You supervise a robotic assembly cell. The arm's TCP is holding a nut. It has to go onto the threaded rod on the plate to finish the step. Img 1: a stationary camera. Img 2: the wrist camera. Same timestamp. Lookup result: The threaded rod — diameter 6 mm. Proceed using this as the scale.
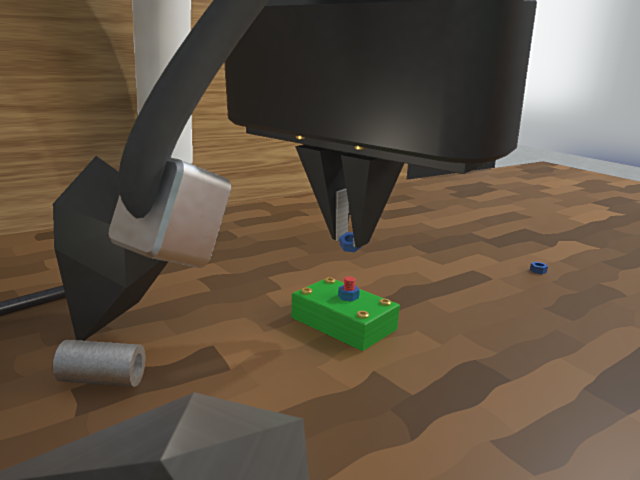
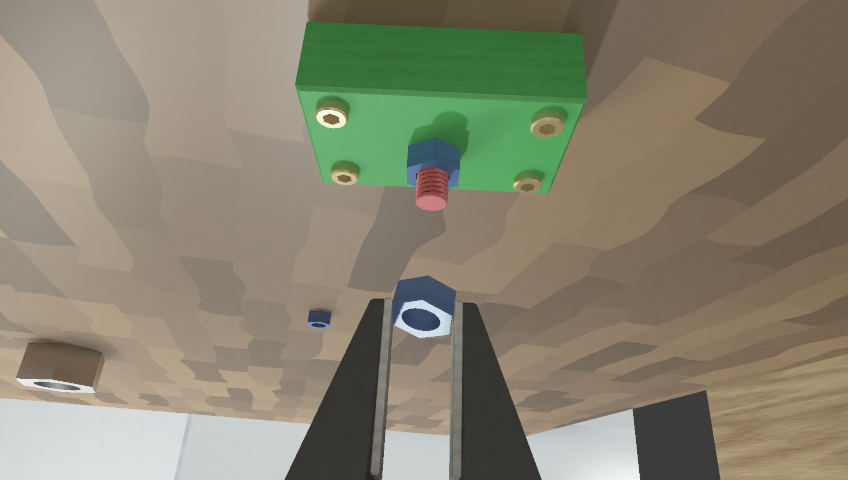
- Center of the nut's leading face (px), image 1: [350, 246]
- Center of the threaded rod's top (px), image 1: [349, 278]
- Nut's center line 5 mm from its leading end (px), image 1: [350, 238]
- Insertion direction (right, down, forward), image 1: [-0.04, 0.94, 0.34]
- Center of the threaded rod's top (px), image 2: [431, 203]
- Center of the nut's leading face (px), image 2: [426, 294]
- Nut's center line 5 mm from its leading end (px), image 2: [420, 319]
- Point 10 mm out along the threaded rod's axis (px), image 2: [428, 254]
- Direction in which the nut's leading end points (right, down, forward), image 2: [0.19, -0.74, 0.65]
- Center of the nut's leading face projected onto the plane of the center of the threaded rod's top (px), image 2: [431, 200]
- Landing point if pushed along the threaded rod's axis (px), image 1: [348, 279]

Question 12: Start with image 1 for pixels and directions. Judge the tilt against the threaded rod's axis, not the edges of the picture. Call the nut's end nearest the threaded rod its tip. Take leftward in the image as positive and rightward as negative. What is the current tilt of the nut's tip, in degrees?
-2.2°

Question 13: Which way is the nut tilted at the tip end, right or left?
Right

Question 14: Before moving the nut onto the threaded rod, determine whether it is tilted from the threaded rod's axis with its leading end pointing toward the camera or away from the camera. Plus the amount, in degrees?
Away, 17.4 degrees

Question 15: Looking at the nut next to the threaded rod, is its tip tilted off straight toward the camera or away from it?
Its tip is tilted off away from the camera.

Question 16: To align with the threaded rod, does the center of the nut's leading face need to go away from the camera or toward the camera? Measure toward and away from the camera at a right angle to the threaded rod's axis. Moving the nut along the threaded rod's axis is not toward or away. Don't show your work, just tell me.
Away

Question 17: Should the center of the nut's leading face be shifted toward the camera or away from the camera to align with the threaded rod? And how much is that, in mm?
Away, 0.9 mm
